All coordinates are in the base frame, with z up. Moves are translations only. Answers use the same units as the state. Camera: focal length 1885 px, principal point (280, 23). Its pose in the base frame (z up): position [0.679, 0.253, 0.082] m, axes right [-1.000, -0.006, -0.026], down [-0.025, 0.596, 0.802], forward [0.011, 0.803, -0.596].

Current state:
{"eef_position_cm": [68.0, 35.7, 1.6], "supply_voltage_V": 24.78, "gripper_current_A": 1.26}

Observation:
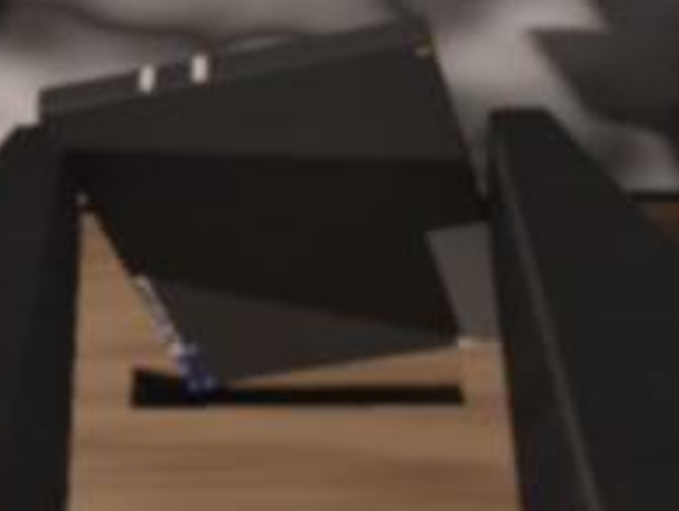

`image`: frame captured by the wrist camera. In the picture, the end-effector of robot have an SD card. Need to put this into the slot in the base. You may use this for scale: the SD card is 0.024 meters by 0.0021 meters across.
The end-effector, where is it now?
[68.0, 35.7, 1.6]

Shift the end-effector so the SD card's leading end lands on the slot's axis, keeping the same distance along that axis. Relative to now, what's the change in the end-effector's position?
[0.5, 0.0, -0.2]
